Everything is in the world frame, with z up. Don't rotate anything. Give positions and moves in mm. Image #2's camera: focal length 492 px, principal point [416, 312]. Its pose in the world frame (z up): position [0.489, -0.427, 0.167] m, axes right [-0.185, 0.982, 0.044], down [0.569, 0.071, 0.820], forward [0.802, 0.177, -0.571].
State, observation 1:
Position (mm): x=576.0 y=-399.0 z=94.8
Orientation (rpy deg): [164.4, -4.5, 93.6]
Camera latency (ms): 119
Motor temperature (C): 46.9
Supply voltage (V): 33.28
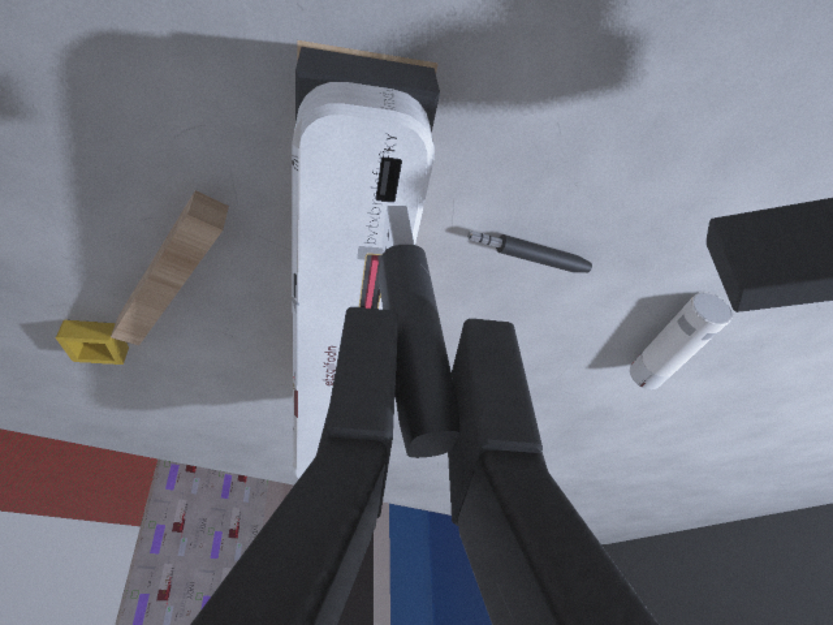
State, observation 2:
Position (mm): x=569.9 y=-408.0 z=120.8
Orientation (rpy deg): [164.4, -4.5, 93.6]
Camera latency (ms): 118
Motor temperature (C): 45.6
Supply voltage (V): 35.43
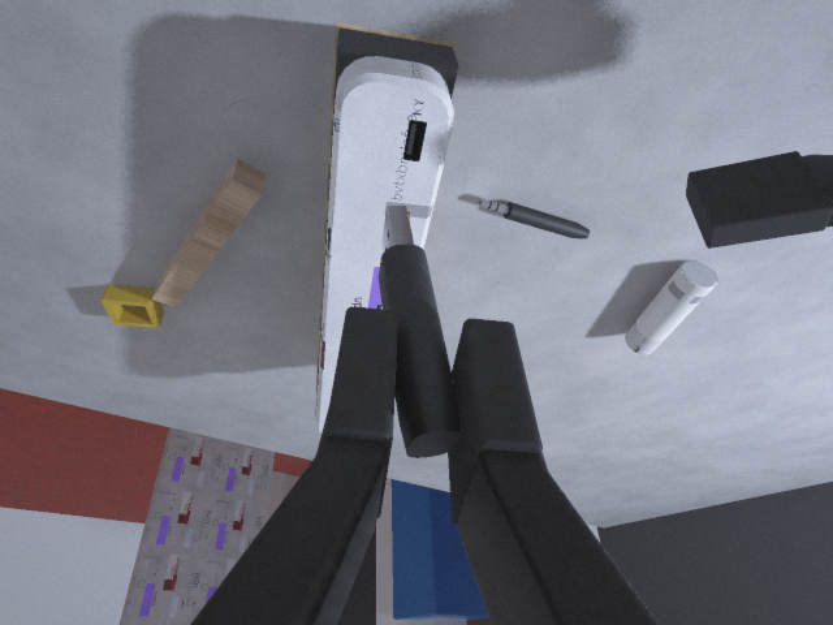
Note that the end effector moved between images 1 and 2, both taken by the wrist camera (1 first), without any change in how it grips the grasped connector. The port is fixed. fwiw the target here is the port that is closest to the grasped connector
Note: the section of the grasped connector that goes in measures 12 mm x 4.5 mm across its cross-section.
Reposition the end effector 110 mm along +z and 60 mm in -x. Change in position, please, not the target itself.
x=-60.0 y=0.0 z=110.0
